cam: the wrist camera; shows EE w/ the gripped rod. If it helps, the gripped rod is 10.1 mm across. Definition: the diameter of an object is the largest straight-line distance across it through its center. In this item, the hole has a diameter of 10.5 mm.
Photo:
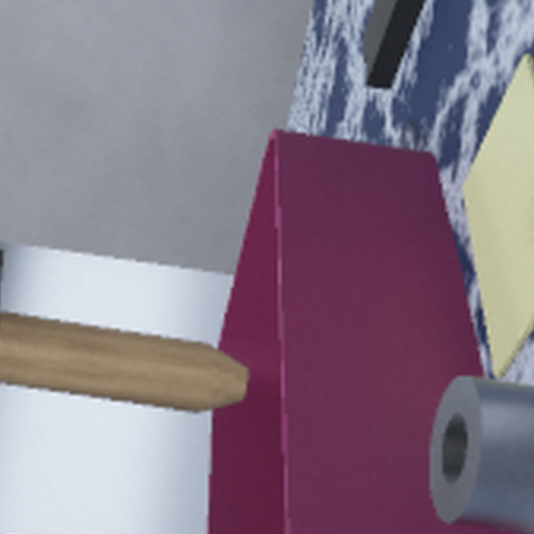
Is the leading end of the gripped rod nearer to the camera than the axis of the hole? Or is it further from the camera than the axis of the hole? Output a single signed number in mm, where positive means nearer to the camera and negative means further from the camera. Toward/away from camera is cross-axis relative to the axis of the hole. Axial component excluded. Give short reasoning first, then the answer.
Leading end at (244, 384), hole at (454, 448)
Gap along the axis ≈ 32.3 mm
Pushed straight in, it lands at (465, 415)
Its miss has a component of 7.8 px nearer to the camera
Scale that way ≈ 2.4 px/mm
Offset = 7.8 / 2.4 = 3.2 mm
Answer: 3.2
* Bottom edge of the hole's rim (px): (449, 484)
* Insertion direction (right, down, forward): [0.99, 0.14, 0.04]
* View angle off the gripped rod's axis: 81 degrees
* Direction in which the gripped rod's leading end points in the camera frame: [0.99, 0.15, 0.07]
